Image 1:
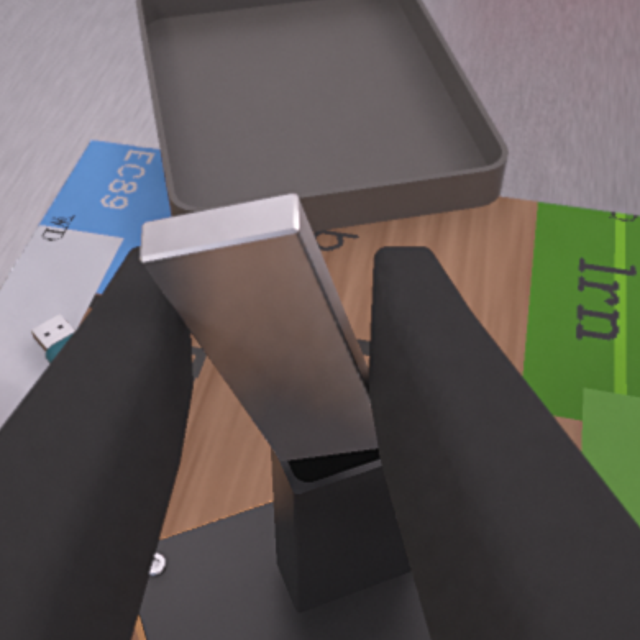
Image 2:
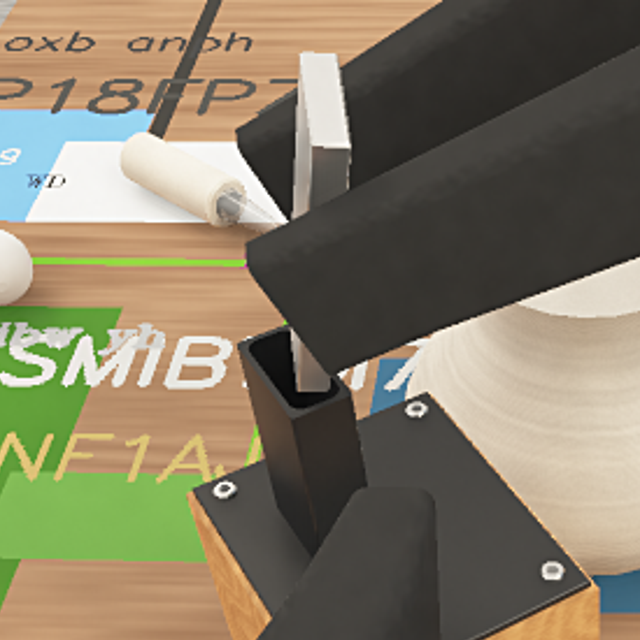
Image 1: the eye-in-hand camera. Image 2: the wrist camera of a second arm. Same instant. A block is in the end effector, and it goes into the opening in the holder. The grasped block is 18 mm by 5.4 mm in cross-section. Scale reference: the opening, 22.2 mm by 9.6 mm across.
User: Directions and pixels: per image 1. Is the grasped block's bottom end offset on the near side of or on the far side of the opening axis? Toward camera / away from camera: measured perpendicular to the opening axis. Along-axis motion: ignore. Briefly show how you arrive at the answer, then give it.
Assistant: Image 1: tip at [334, 439], opening at [351, 442]
Image 2: tip at [308, 351], opening at [293, 368]
Let g be the gap along the axis, d the offset away from image 1's camera, and s the offset to the right in image 1
s ≈ -2.7 mm
In image 1 it looks 0.3 mm out along the axis: 0.56 g + 0.83 d + 0.01 s = 0.3
In image 2 it looks 2.5 mm out along the axis: 0.77 g + 0.09 d + 0.63 s = 2.5
Solving: g = 5.9 mm, d = -3.6 mm
Final answer: near side
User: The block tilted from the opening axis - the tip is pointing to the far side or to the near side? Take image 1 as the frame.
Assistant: far side
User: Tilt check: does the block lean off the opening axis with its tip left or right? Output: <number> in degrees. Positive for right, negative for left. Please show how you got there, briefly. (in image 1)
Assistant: Tip at [334, 439]
50 mm back along its center line: [238, 264]
If it were straight, that would be at [342, 199]
The difference has a component of 98.5 px left
At about 8.53 px/mm, that's 98.5 / 8.53 = 11.5 mm
Its rear end leans asin(11.5 / 50) = 13° that way, so its tip points right
Final answer: 13
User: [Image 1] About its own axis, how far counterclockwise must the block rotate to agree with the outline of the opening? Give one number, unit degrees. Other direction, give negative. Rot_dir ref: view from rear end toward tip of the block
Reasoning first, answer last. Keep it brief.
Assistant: Across its tip, its midline runs from [281, 446] to [387, 431]
Matched to the opening, that would run from [285, 463] to [382, 414]
So it's rolled about 21° clockwise
Final answer: 21
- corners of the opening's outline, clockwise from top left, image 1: [277, 440], [399, 400], [424, 444], [298, 486]
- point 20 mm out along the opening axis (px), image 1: [355, 365]
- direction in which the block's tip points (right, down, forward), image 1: [0.27, 0.53, 0.81]
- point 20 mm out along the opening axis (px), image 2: [274, 277]
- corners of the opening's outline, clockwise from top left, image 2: [243, 344], [291, 326], [344, 393], [294, 413]
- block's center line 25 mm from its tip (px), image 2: [314, 255]
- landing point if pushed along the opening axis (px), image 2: [313, 376]
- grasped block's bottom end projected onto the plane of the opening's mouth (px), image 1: [333, 459]
